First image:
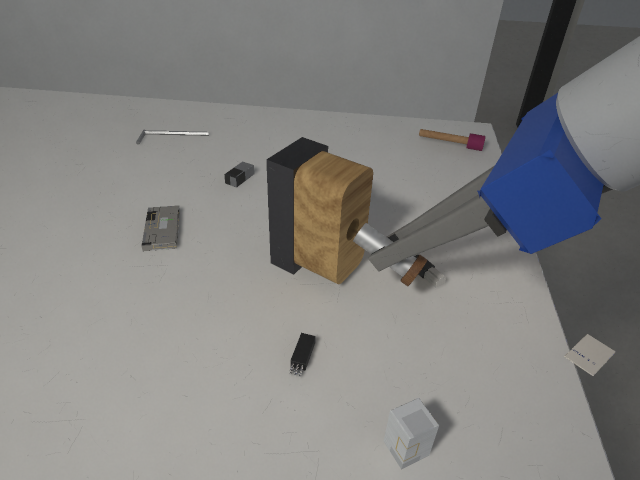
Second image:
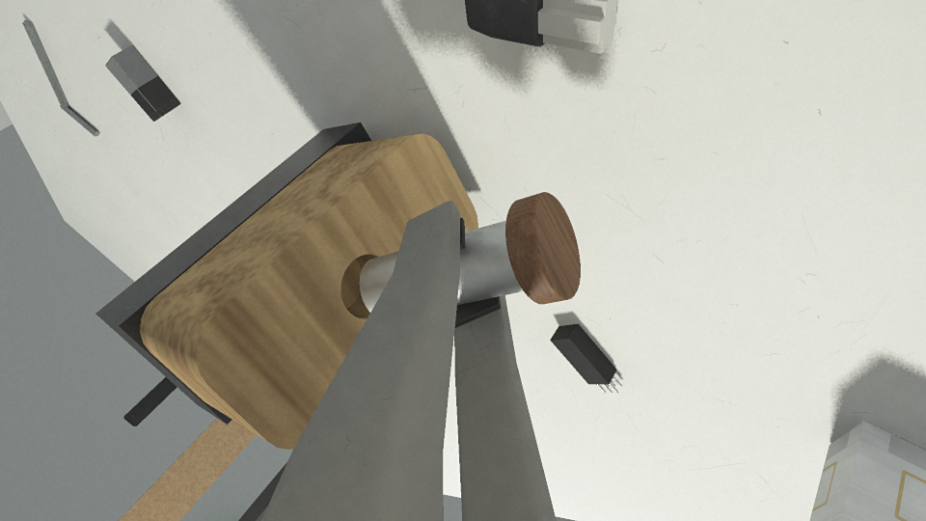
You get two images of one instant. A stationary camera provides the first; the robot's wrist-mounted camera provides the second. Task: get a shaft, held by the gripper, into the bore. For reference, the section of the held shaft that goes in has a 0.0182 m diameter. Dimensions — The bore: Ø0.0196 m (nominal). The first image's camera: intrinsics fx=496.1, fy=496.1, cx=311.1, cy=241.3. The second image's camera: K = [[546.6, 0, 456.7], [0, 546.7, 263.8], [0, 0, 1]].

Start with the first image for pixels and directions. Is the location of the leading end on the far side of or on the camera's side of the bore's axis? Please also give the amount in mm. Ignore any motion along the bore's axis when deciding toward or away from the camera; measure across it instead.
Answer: 0 mm
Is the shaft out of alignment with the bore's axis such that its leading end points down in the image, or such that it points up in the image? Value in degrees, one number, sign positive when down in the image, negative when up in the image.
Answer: -12
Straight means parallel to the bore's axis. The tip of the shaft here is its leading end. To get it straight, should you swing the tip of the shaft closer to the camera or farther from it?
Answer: farther
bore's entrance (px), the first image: (352, 229)
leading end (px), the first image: (359, 232)
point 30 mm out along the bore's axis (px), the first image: (385, 243)
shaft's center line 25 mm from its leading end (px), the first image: (385, 250)
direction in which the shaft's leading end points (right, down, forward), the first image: [-0.80, -0.58, 0.15]
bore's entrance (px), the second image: (368, 286)
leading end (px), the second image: (381, 288)
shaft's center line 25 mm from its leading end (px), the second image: (451, 271)
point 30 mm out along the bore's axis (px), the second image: (437, 298)
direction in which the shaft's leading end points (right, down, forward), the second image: [-0.83, 0.21, 0.52]
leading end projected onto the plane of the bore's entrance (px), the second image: (368, 286)
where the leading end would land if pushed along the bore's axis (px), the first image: (352, 229)
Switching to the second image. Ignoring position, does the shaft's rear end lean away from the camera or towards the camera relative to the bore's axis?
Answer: away
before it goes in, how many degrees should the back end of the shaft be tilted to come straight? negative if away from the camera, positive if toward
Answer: +10°
